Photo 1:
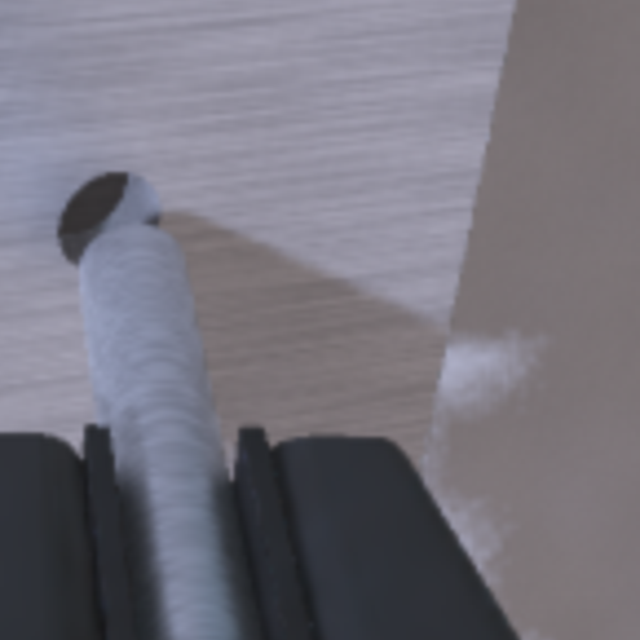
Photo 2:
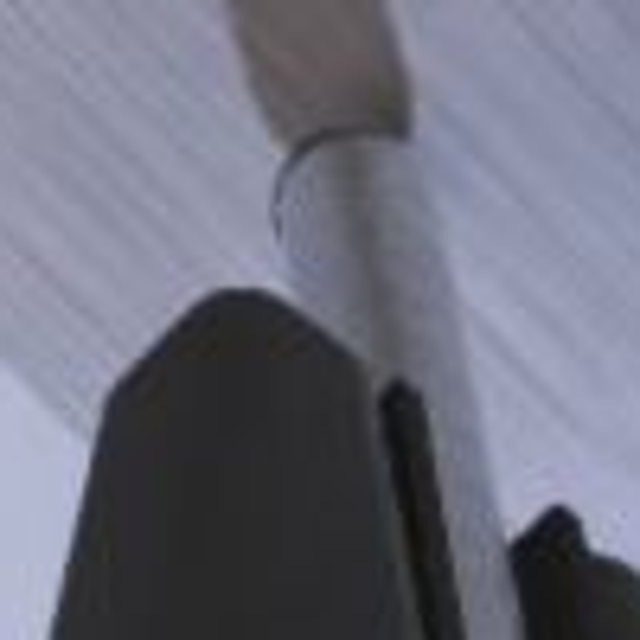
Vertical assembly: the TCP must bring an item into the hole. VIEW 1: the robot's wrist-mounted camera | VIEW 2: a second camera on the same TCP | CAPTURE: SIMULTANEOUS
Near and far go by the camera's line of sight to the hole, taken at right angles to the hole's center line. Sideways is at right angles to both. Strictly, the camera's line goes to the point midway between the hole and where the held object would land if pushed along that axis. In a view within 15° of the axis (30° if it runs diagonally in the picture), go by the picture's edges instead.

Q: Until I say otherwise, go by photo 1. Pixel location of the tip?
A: (132, 273)
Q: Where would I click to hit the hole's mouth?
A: (109, 222)
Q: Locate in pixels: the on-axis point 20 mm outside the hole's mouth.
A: (266, 407)
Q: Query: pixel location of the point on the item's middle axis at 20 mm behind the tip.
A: (165, 474)
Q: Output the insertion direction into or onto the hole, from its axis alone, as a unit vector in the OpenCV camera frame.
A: [-0.36, -0.59, 0.72]
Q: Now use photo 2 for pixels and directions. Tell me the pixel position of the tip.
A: (358, 206)
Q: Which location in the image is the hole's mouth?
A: (348, 205)
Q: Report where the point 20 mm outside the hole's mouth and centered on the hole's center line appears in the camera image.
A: (257, 365)
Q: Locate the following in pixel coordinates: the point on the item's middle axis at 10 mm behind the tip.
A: (380, 342)
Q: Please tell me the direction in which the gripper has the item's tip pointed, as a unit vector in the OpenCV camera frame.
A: [-0.04, -0.62, 0.79]
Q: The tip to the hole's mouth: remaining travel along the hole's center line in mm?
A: 3 mm
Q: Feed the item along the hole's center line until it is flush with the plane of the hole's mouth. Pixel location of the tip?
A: (371, 182)
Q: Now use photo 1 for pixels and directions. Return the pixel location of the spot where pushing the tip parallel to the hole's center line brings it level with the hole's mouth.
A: (108, 243)
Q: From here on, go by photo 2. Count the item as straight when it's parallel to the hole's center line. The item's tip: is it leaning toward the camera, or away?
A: toward
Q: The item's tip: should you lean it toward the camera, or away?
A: away
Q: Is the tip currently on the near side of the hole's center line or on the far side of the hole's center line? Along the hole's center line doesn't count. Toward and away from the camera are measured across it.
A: near side
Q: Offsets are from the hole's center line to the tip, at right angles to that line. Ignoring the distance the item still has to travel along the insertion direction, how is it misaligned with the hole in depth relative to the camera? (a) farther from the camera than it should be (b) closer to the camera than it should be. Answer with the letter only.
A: b
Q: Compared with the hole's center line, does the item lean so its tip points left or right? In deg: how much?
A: 17.8° left
